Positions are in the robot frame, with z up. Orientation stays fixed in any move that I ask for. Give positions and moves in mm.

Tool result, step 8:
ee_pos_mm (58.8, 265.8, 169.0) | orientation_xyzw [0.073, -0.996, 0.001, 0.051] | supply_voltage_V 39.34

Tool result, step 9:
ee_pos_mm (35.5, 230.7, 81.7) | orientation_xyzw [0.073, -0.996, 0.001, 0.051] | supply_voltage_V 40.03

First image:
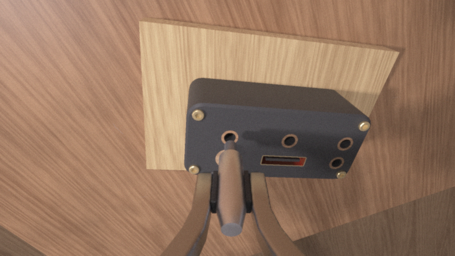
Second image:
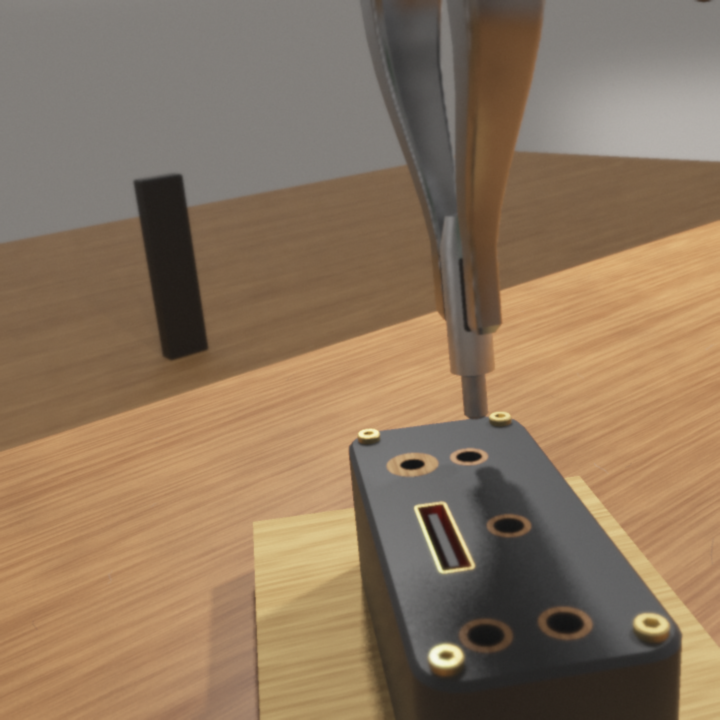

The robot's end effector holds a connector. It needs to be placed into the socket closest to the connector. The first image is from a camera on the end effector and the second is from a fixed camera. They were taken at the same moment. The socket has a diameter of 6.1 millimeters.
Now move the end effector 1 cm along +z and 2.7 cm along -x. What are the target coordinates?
(8.5, 230.7, 91.7)
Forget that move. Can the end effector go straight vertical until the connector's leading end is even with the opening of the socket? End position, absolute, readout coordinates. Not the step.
(35.5, 230.7, 72.5)
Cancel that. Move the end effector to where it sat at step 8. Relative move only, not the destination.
(23.3, 35.1, 87.3)
